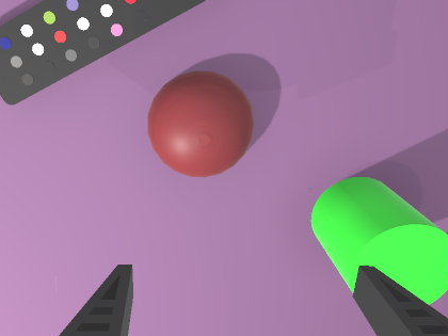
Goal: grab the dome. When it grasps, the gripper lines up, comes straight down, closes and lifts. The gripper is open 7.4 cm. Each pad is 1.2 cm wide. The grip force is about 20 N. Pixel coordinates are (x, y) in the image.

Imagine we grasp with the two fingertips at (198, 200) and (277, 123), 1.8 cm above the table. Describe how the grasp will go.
A finger catches its edge, and pushes it aside.
